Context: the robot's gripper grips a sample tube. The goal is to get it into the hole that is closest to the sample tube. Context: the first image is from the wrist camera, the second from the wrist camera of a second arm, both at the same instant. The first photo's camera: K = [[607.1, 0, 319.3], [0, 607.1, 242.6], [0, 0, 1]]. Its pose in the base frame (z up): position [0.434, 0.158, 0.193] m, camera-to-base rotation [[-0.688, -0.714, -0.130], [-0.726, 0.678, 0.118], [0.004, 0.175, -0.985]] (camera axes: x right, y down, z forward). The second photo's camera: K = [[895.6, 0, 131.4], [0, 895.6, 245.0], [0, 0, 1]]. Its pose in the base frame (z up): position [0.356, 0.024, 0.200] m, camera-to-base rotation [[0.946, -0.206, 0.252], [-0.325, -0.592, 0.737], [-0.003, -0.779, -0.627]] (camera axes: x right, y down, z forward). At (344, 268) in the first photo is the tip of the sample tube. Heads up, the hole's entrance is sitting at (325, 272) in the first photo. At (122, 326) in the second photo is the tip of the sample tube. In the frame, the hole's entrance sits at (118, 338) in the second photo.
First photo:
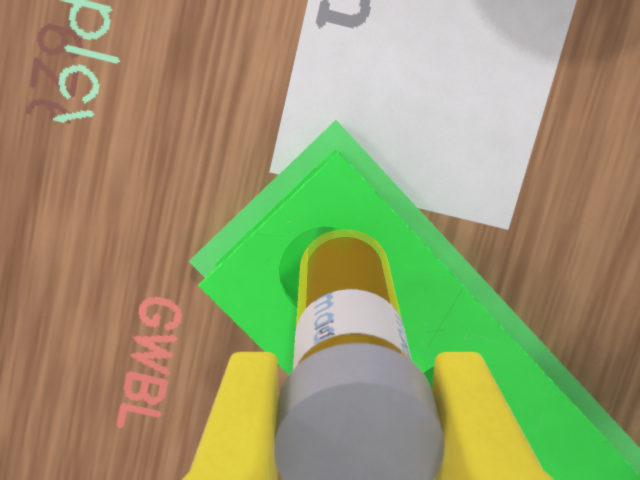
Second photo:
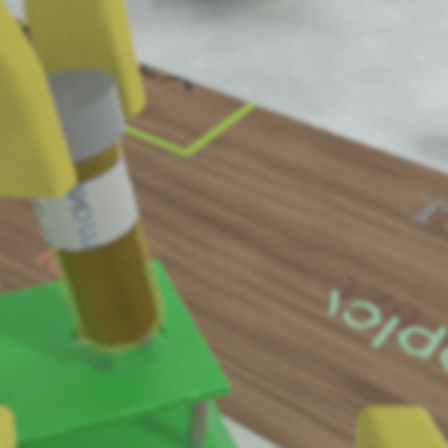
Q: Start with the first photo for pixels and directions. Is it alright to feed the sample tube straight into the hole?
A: No. Tilt the sample tube's tail end 14° up in the image, pivoting on its leading end. Shift the sample tube 0.45 cm left and 0.33 cm down in the image. Then slide it straight in.
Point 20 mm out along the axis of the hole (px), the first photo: (326, 291)
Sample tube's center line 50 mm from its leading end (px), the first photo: (354, 399)
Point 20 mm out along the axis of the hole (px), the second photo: (117, 279)
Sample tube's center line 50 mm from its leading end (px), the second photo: (68, 147)
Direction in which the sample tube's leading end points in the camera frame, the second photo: [0.23, 0.82, 0.52]
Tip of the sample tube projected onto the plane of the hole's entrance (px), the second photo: (122, 353)
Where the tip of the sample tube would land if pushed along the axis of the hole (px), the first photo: (342, 260)

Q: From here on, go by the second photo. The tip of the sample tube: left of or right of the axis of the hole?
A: Right

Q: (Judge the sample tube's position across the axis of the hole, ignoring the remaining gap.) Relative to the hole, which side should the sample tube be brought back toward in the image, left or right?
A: Left

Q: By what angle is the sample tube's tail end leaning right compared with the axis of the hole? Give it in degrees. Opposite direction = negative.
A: -13

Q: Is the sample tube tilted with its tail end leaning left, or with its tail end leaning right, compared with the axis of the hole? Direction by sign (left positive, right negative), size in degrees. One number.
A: 13
